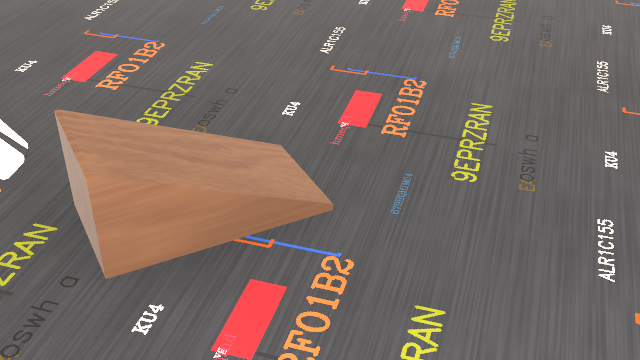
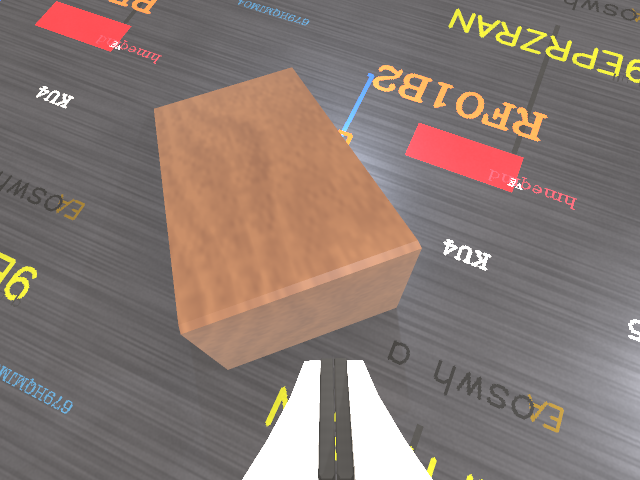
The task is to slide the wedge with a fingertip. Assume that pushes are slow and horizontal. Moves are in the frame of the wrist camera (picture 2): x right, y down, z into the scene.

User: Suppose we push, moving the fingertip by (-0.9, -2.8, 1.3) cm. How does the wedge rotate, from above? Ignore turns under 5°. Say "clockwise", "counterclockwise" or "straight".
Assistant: straight

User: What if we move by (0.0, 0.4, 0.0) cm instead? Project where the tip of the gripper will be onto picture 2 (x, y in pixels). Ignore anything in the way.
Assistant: (334, 401)

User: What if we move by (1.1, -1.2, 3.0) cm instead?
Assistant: (374, 301)
